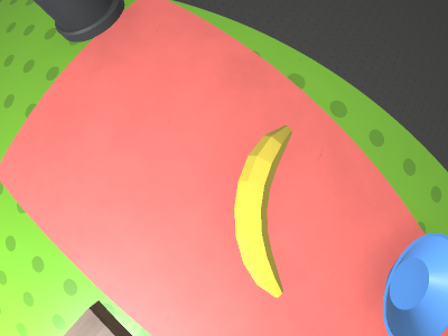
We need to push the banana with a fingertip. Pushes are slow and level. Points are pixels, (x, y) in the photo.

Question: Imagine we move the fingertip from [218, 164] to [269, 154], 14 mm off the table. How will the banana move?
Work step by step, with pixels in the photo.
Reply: In the photo, it goes mostly right.
The center of mass is at [259, 209].
The push's line passes above the center of mass.
Pushing right, above the center of mass, turns it clockwise.
Answer: It slides, and turns clockwise by about 15° (seen from above).
